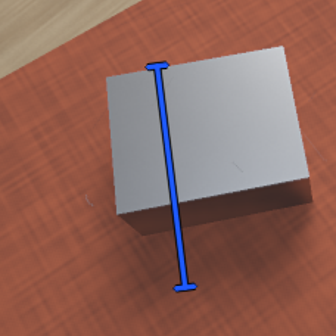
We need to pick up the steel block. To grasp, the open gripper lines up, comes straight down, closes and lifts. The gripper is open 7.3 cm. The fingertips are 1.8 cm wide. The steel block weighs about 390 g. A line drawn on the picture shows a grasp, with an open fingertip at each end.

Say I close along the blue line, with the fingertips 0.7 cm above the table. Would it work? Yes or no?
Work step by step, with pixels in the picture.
Open fingertips: (157, 66) and (185, 287)
Way in: clear.
The fingers overlap it by 1.5 cm from their tips.
Width at the pads: 4.3 cm
Once gripped, the pads press on it head-on.
Weight: about 390 g
Center of mass: (212, 141), 1.4 cm horizontally from the middle of where it's gripped
The pads can hold that.
Answer: Yes
